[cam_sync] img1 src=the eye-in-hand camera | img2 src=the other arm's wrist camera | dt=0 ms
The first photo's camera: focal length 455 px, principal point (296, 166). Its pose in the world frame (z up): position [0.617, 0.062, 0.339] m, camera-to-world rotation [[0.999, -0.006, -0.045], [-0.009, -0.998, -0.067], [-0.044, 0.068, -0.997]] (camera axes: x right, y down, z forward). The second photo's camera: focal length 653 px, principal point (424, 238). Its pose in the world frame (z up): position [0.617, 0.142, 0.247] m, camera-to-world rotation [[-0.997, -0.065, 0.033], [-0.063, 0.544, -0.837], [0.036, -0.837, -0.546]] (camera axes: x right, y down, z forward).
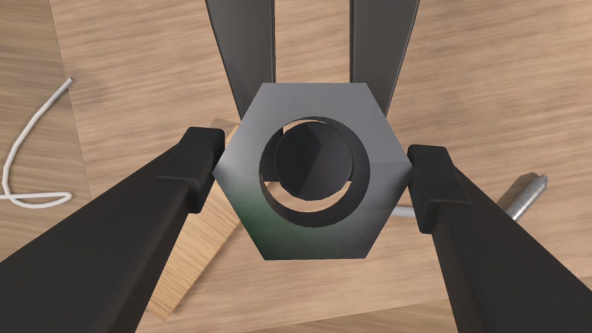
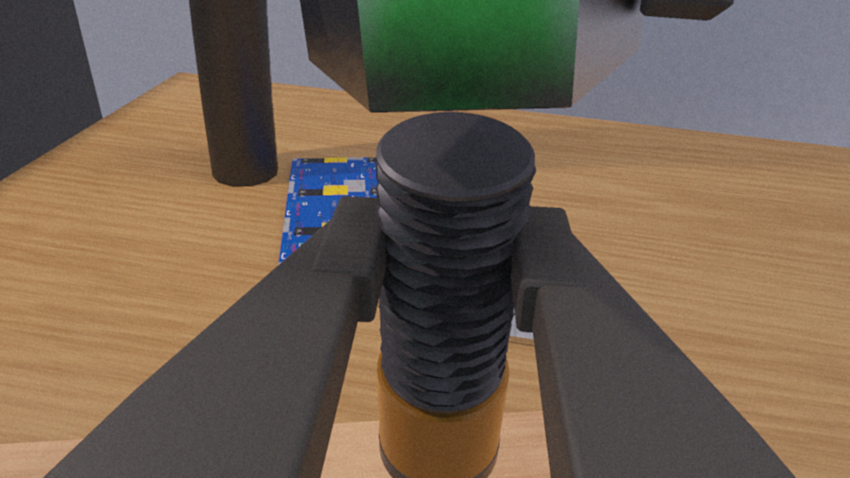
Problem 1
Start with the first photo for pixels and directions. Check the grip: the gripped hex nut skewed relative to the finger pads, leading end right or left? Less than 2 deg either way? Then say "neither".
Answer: Left
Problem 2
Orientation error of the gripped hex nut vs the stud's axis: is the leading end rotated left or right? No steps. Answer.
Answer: Left
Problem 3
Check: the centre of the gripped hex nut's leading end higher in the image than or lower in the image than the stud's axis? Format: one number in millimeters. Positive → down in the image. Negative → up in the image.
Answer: 2
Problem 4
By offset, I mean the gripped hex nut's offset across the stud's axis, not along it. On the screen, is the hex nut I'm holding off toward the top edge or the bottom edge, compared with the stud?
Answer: bottom
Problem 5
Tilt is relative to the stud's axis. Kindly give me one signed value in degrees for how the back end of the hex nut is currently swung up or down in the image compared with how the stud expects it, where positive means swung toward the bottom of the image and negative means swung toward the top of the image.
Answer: +6°
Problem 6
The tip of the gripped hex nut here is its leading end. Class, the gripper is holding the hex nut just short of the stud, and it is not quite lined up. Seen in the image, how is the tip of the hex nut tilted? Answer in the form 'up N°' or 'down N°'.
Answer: up 6°
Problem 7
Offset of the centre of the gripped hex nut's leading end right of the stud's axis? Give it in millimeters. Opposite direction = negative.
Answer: -1
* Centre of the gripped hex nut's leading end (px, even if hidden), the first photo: (308, 166)
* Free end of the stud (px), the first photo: (312, 160)
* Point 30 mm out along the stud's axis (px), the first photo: (313, 154)
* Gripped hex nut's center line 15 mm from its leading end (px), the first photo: (312, 170)
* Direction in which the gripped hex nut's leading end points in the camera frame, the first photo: [-0.05, -0.07, 1.00]
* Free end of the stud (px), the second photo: (455, 147)
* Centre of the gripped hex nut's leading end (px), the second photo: (470, 57)
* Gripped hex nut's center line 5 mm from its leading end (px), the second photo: (470, 19)
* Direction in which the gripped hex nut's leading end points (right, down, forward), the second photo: [0.05, 0.84, 0.54]
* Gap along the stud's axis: 13 mm
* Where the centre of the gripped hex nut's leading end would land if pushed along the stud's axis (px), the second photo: (465, 140)
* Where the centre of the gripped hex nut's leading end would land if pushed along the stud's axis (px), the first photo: (308, 167)
